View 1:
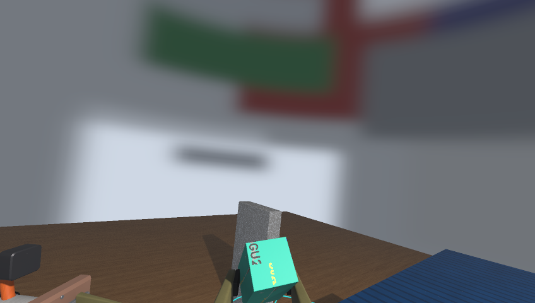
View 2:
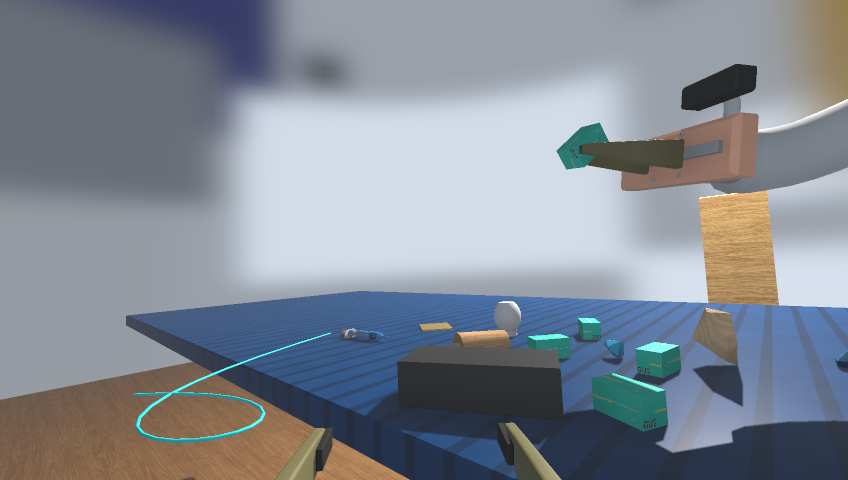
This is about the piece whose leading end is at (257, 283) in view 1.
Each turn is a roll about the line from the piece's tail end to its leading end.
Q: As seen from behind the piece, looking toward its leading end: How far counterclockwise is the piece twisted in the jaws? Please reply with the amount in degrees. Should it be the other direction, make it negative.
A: 12

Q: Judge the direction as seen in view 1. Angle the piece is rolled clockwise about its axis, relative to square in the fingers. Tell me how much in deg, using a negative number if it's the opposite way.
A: -12

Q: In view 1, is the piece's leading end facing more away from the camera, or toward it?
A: Away
